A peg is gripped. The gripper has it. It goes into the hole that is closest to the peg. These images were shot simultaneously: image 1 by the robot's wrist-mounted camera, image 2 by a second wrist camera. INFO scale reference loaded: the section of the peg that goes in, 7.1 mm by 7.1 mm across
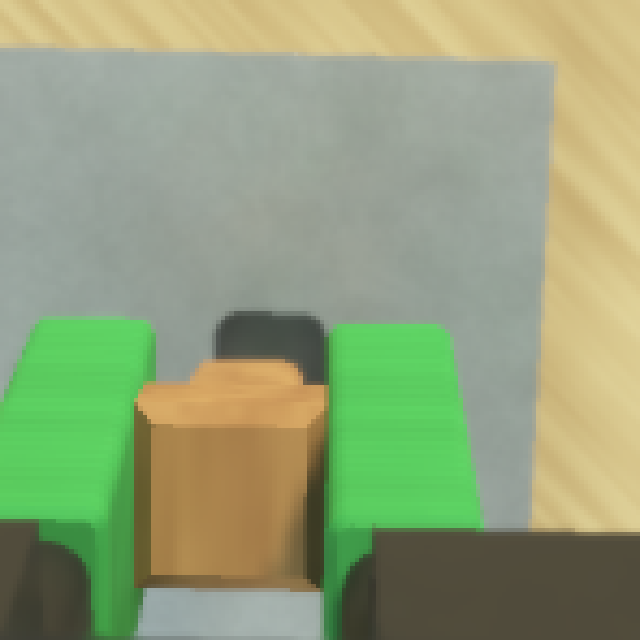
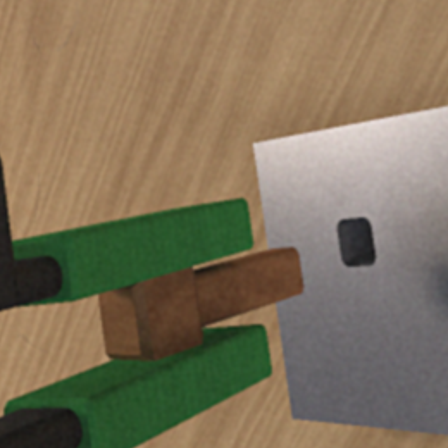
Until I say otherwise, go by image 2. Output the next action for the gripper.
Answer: Move the peg 1.1 mm up in the image. Then slide it straight in.
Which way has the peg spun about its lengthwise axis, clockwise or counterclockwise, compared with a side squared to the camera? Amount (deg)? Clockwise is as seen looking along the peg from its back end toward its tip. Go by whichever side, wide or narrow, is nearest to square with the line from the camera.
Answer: Clockwise, 9°
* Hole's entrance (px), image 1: (269, 368)
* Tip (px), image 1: (246, 414)
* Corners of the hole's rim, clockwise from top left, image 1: (214, 310), (327, 314), (324, 424), (212, 421)
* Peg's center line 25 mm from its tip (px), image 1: (230, 495)
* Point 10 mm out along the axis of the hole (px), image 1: (266, 392)
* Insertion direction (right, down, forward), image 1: [0.02, -0.21, 0.98]
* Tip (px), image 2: (286, 270)
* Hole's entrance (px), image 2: (356, 242)
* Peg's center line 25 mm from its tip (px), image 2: (130, 318)
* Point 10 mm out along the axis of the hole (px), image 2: (311, 255)
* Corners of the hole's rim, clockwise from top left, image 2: (335, 219), (370, 216), (377, 265), (342, 267)
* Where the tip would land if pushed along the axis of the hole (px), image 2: (359, 248)
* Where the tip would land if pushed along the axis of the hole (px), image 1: (254, 374)
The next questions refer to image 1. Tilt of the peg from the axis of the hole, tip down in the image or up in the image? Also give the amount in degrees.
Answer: Down, 1°
